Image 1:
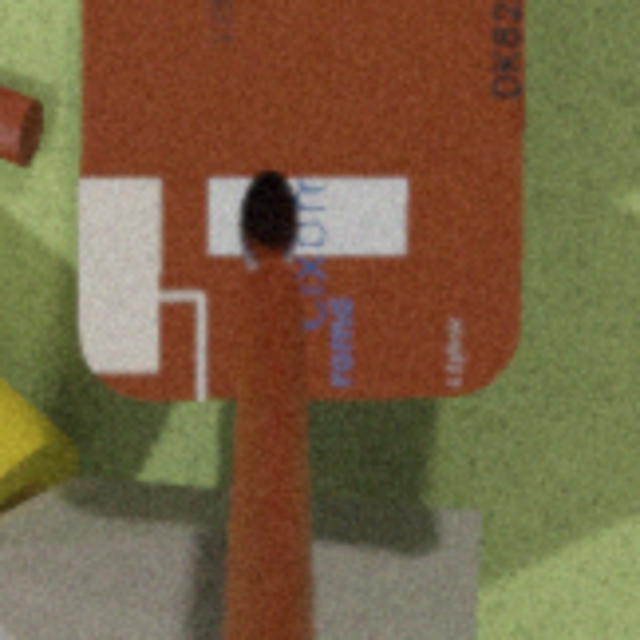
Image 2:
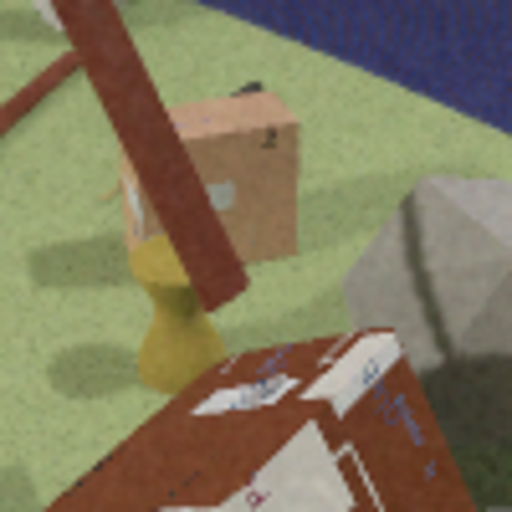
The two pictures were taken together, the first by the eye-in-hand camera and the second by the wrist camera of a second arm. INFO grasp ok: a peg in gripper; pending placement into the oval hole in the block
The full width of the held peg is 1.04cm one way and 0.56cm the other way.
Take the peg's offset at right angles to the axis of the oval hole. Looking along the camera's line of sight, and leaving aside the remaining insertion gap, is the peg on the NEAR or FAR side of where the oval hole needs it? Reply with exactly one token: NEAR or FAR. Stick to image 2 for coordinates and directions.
FAR
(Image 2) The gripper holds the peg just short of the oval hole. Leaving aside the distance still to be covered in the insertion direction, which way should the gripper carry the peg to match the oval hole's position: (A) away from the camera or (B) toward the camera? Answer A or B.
B
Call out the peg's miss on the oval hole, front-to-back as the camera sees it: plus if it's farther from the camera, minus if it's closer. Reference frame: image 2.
+1.7 mm
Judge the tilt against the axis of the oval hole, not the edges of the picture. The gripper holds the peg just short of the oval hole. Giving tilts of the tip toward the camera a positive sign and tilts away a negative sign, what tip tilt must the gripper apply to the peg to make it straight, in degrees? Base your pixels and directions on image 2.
+2°
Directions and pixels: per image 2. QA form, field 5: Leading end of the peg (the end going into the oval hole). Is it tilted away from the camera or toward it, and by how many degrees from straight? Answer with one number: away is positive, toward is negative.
2°
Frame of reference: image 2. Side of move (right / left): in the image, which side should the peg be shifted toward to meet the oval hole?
Left
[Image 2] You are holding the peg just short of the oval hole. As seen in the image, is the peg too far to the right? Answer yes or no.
Yes
